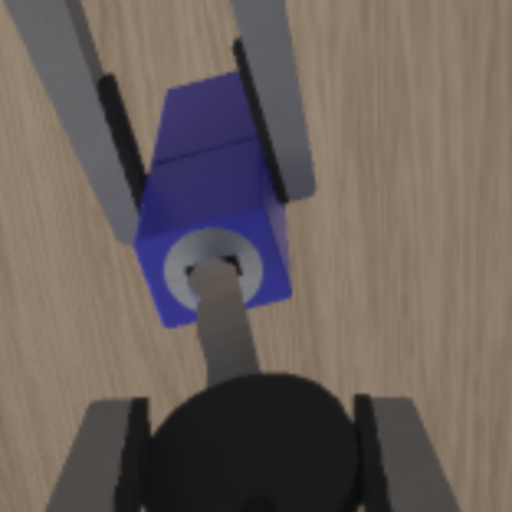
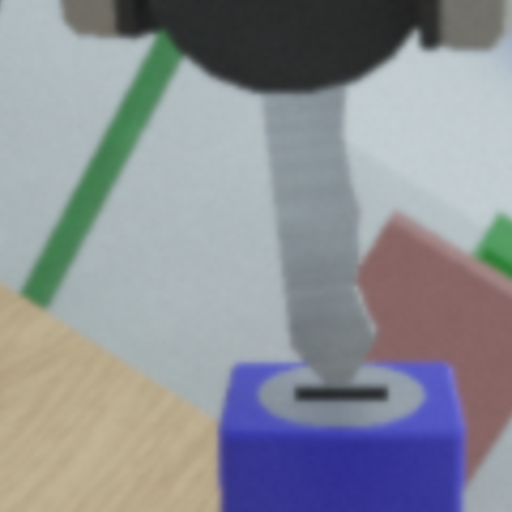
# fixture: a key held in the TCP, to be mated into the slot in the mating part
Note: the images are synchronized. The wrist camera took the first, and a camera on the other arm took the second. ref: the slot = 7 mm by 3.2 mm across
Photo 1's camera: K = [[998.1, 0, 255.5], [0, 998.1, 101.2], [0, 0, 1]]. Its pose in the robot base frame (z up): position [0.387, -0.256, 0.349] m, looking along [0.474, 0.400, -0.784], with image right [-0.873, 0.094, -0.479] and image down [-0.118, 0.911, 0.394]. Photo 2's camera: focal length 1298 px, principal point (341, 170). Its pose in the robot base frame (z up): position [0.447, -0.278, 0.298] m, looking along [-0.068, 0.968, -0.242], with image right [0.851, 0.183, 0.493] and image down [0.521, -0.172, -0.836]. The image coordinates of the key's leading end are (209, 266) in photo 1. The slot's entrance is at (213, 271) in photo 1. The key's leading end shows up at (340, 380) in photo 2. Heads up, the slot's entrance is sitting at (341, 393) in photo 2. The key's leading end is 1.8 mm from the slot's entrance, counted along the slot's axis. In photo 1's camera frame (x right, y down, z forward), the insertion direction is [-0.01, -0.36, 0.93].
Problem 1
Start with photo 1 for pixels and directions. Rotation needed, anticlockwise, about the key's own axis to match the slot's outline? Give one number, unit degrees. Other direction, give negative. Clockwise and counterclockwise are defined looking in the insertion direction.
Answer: +2

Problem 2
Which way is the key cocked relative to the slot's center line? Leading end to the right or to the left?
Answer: left

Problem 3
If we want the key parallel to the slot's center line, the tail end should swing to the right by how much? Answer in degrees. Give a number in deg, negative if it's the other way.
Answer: -10

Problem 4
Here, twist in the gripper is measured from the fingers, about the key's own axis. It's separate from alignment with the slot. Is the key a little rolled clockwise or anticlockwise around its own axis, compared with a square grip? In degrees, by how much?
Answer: anticlockwise, 13°

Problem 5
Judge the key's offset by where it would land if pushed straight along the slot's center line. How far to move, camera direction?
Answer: 2 mm away from the camera.

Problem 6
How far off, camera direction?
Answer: 2 mm too close to the camera.

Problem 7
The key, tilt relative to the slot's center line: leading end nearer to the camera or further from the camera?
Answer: nearer
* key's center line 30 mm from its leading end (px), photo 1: (248, 456)
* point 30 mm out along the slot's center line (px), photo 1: (204, 428)
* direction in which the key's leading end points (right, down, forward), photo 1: [-0.17, -0.48, 0.86]
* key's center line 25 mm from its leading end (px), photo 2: (301, 40)
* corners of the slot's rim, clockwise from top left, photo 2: (295, 385), (387, 385), (388, 402), (293, 402)
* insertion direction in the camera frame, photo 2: [0.00, 0.98, 0.22]
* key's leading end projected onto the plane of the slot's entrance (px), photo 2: (340, 403)
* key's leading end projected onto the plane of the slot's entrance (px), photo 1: (209, 259)

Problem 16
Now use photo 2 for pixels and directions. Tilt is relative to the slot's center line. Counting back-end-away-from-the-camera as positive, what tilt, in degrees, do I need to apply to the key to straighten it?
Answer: -11 degrees

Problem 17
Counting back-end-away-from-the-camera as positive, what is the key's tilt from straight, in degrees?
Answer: 11 degrees
